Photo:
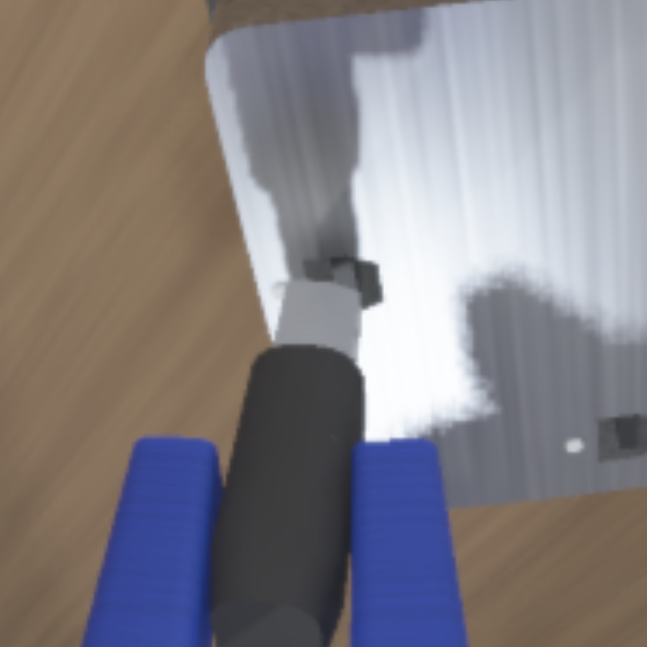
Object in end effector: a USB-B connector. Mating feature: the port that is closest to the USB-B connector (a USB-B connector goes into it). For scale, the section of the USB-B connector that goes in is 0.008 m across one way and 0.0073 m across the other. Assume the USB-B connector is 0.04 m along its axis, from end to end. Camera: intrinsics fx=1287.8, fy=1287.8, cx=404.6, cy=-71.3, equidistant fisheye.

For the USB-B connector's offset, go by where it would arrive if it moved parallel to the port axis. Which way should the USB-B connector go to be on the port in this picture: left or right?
right
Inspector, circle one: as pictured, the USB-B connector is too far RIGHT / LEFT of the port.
Left
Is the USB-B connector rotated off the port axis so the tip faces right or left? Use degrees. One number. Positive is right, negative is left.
5
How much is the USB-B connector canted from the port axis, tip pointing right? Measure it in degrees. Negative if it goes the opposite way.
5
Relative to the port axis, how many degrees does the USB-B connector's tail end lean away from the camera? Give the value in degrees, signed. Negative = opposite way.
-1
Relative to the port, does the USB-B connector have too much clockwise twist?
Yes.
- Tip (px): (325, 309)
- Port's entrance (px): (344, 286)
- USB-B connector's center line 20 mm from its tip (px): (299, 458)
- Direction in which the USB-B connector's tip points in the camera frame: [0.07, -0.44, 0.89]
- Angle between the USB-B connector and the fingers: 5°
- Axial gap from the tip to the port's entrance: 4 mm
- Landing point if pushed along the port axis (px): (326, 284)
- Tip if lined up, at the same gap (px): (344, 310)
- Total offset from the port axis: 2 mm
